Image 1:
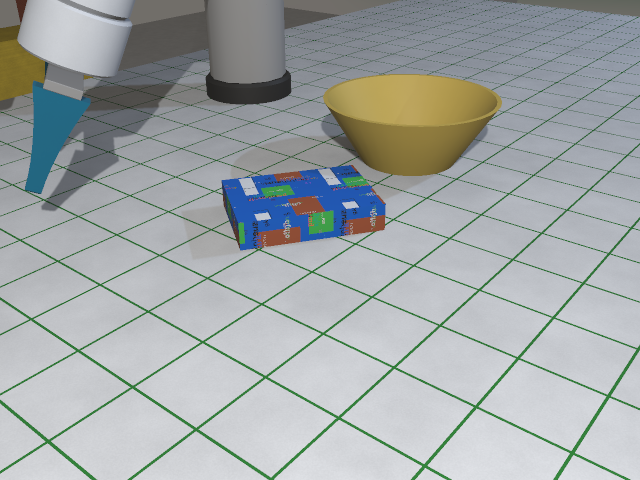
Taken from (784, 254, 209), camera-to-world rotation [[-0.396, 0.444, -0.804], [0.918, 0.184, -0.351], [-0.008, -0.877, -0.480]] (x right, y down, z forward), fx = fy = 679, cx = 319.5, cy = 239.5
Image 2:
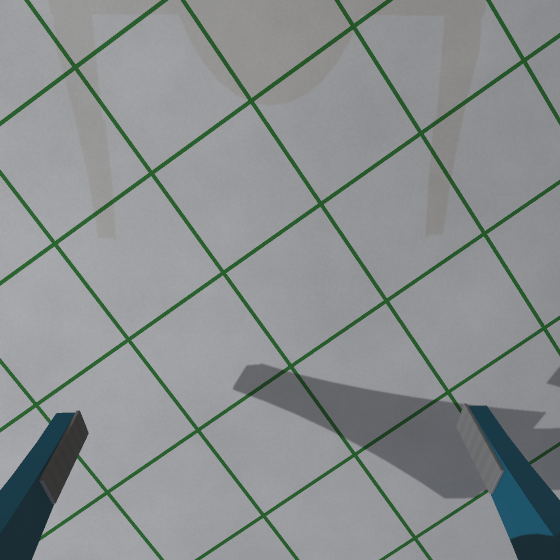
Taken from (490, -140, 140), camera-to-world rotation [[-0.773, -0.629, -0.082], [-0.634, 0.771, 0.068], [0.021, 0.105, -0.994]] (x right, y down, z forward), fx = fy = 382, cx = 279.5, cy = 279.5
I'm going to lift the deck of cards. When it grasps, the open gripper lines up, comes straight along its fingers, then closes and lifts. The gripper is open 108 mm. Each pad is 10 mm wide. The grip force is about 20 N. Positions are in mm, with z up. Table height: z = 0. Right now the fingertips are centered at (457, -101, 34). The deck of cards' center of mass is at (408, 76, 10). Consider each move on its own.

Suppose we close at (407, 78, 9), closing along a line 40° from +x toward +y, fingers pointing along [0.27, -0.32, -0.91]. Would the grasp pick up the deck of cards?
Yes.

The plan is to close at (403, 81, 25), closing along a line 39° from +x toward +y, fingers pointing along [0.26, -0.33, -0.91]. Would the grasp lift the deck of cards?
No

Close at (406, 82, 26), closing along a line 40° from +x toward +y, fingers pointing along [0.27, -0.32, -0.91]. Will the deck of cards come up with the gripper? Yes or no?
No

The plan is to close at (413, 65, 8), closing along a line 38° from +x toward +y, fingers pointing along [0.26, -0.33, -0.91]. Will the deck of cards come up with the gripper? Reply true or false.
true

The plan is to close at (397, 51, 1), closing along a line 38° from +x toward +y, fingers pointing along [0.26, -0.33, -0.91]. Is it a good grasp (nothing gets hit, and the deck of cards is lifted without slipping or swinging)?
No

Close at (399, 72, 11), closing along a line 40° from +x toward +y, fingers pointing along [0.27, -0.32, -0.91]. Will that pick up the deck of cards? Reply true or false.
true

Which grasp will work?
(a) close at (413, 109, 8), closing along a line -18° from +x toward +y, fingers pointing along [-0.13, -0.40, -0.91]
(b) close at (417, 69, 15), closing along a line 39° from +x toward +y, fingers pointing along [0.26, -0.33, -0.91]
(b)

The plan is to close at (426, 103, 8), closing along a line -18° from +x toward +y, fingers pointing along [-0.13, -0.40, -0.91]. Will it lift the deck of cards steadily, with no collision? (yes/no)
no

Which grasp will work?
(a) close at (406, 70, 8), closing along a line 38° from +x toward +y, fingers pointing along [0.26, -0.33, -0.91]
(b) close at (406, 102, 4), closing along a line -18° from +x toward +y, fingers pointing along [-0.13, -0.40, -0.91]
(a)

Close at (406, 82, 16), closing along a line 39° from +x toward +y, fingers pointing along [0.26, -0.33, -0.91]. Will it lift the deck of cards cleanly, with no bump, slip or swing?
Yes
